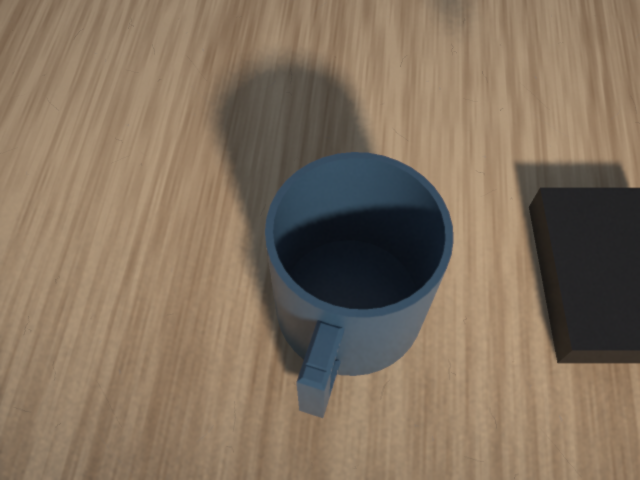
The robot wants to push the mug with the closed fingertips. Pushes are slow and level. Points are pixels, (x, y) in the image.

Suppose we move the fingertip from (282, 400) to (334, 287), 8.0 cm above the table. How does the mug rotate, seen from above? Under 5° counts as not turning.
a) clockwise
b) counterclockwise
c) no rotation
c
